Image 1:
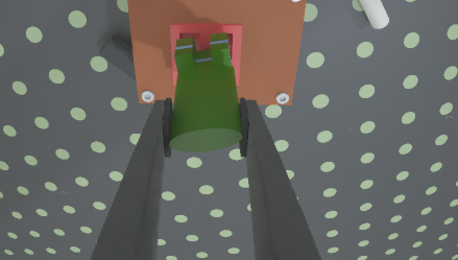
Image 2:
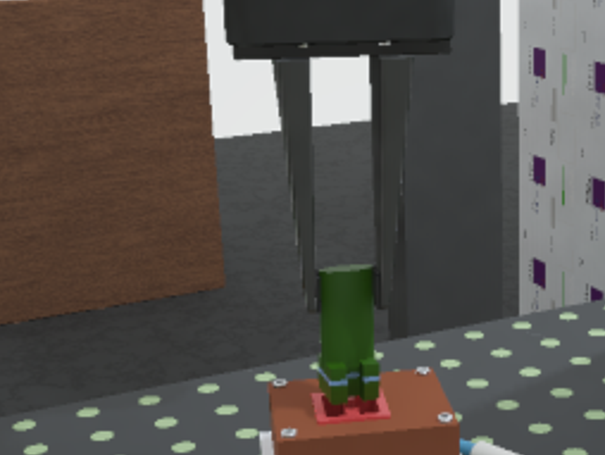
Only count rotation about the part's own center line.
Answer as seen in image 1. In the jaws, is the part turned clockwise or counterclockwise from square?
counterclockwise
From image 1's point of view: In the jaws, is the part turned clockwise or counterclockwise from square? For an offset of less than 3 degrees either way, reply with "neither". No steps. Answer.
counterclockwise
